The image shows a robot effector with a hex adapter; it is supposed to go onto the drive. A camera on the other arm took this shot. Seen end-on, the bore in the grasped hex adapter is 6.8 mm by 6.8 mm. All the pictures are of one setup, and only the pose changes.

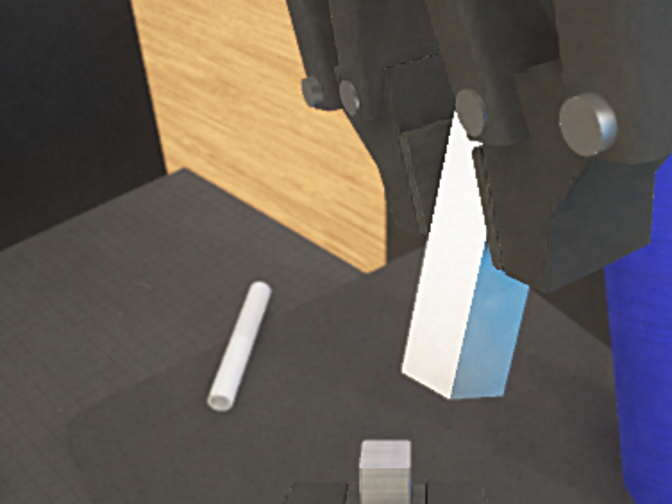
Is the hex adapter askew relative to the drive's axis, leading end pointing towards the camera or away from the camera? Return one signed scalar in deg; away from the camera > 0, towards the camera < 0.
+3
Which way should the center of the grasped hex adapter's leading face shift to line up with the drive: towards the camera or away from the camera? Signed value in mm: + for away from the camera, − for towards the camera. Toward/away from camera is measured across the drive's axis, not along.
-2
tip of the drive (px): (385, 454)
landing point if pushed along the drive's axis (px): (452, 445)
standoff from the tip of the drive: 10 mm

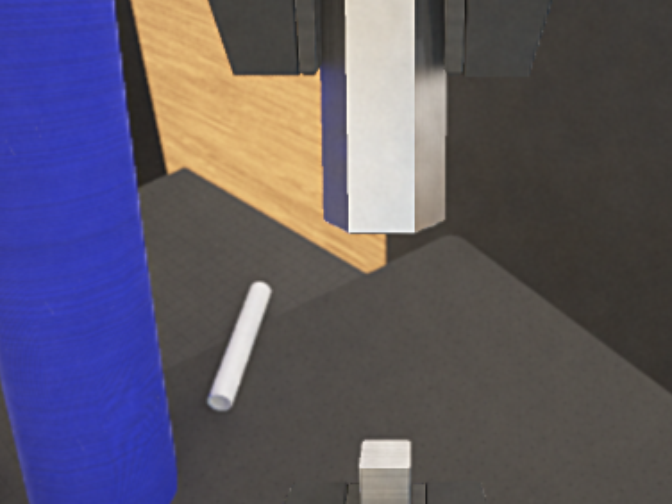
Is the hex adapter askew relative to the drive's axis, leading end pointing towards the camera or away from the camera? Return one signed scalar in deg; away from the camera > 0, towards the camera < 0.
0
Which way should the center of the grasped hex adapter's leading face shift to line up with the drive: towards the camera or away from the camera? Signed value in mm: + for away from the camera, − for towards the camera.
0
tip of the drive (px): (385, 454)
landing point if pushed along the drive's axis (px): (385, 454)
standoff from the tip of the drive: 31 mm

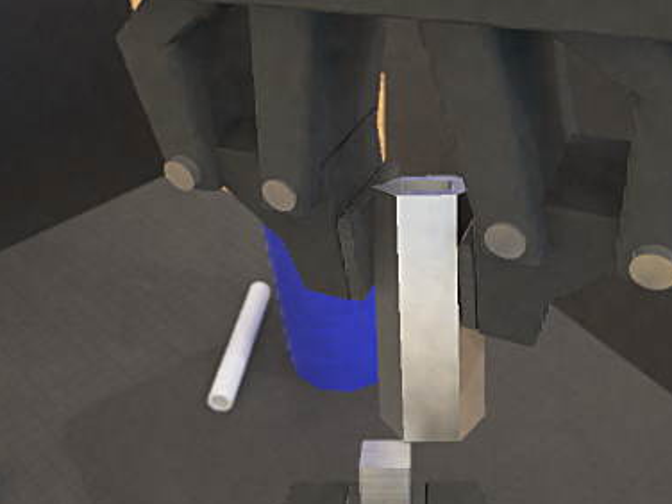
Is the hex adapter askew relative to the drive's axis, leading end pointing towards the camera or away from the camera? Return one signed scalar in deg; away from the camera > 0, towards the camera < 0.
+1
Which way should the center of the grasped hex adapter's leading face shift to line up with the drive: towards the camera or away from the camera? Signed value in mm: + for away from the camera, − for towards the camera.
-8
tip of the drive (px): (385, 454)
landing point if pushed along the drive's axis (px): (432, 420)
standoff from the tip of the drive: 0 mm

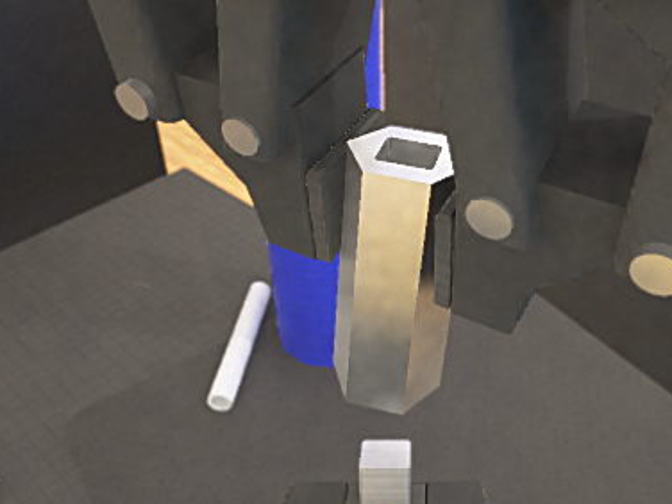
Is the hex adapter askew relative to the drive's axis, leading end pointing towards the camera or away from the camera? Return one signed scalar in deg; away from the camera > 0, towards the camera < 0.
+18
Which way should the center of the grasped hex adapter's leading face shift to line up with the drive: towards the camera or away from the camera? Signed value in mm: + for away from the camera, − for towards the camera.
-6
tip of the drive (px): (385, 454)
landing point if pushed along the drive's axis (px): (386, 431)
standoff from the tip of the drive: 8 mm

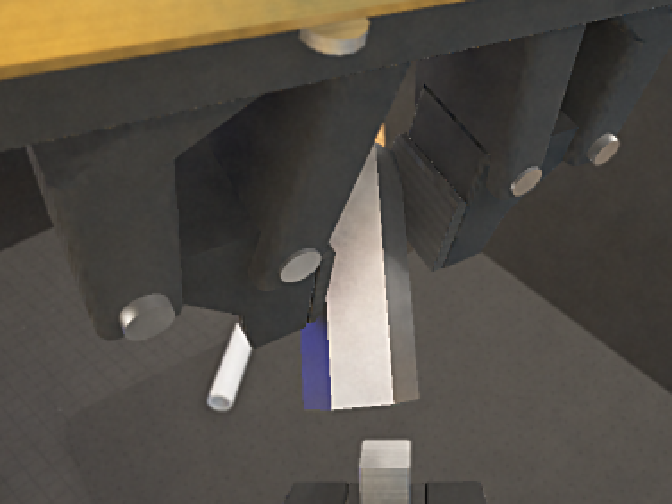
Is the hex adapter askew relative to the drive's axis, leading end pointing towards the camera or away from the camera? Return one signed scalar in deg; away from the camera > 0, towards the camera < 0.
-25
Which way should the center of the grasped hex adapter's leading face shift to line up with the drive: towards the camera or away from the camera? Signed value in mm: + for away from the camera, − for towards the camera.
-1
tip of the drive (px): (385, 454)
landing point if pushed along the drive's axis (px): (362, 451)
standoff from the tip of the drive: 6 mm

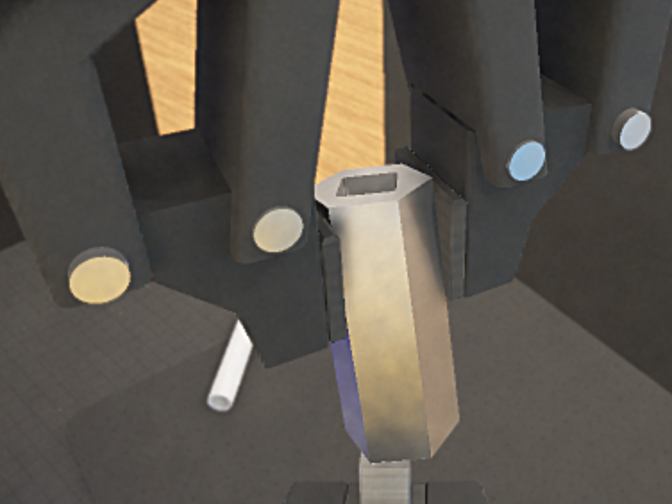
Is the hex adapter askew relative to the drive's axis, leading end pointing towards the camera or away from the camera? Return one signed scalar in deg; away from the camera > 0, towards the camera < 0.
+9
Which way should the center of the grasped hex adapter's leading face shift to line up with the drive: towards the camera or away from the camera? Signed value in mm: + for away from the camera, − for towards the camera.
-1
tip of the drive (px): (385, 454)
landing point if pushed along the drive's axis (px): (402, 451)
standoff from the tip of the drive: 3 mm

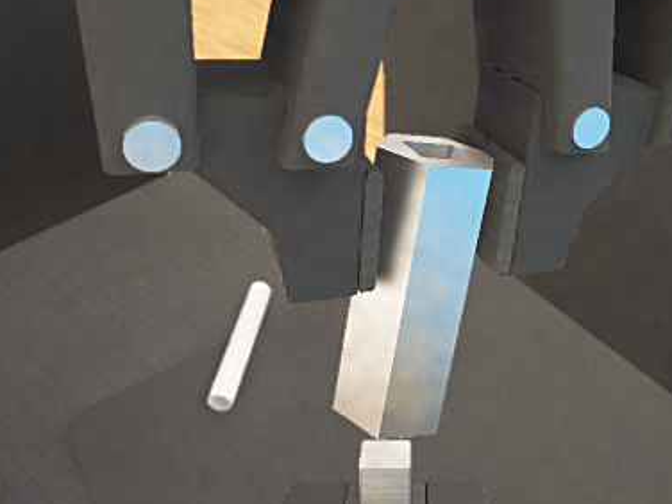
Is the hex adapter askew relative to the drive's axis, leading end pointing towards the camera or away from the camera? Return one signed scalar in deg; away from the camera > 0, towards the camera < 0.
+7
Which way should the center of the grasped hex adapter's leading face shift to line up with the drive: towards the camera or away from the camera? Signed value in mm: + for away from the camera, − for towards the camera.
+1
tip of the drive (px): (385, 454)
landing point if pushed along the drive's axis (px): (390, 459)
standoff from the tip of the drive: 7 mm

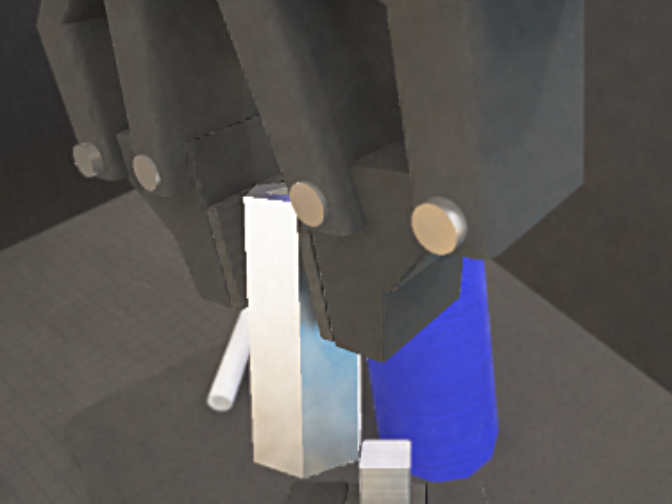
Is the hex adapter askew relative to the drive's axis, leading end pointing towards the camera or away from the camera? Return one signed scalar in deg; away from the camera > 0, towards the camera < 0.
0
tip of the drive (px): (385, 454)
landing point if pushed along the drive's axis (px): (310, 454)
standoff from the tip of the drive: 1 mm
